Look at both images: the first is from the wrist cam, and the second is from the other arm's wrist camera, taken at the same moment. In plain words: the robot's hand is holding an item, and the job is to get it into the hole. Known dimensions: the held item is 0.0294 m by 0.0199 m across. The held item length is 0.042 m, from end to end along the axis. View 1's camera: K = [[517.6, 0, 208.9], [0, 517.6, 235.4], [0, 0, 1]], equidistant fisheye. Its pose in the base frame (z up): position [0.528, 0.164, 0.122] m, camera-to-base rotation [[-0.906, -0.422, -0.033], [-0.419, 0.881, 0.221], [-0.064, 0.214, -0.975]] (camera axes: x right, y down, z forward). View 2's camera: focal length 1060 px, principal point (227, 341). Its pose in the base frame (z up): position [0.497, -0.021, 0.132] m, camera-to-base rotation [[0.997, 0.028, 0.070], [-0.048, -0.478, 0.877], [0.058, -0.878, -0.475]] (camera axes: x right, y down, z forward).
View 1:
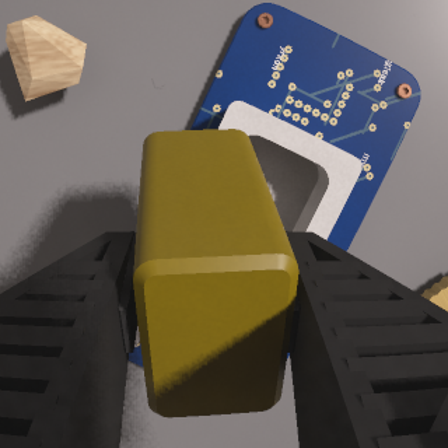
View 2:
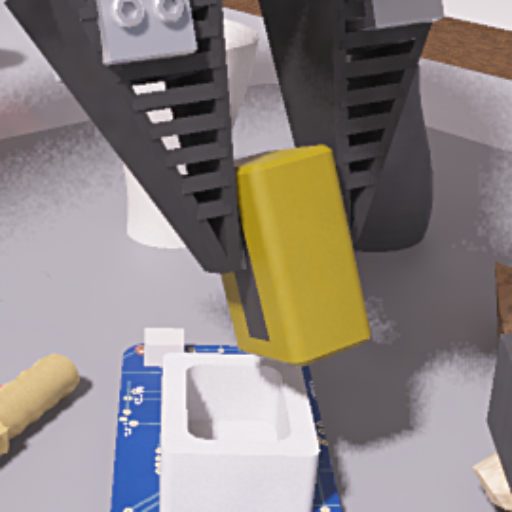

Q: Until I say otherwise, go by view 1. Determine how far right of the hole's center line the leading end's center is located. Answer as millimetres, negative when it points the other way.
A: -12.8
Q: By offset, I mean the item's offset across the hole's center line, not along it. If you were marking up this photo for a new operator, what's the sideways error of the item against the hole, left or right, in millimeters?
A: Left, 12.8 mm
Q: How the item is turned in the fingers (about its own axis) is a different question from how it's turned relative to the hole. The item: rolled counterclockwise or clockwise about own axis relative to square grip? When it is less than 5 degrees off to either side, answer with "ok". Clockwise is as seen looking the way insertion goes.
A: ok
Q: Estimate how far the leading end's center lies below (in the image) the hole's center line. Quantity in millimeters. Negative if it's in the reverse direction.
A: -5.8
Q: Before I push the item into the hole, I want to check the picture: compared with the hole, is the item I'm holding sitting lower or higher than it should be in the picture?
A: higher
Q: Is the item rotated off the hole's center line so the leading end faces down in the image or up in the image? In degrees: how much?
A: up, 20.7 degrees
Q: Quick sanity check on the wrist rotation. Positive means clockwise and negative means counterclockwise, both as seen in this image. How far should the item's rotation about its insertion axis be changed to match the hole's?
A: 25.0°
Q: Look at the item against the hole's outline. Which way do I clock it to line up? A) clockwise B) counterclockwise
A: A
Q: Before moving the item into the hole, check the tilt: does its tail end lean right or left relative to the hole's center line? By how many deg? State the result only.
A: right, 8.1 degrees
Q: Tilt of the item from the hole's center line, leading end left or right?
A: left
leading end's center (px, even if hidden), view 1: (197, 197)
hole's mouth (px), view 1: (259, 214)
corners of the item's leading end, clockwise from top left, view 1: (149, 135), (242, 132), (238, 251), (156, 254)
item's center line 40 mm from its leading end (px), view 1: (215, 342)
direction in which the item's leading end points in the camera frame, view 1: [-0.08, -0.54, 0.83]
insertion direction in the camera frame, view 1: [0.06, -0.21, 0.97]
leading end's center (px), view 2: (303, 347)
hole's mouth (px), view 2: (236, 400)
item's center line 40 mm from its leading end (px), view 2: (262, 167)
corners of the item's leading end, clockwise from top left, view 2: (242, 352), (306, 329), (369, 341), (300, 367)
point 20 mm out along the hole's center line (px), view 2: (241, 321)
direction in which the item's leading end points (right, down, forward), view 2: [0.23, 0.94, 0.23]
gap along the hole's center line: 14.1 mm
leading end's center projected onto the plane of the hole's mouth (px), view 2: (298, 401)
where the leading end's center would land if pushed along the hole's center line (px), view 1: (202, 188)
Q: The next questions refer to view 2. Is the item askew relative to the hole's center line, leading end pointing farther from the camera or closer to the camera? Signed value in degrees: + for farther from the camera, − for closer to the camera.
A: -13.7
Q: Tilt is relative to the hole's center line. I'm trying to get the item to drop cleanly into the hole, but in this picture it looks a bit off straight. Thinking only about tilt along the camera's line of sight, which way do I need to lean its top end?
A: Toward the camera
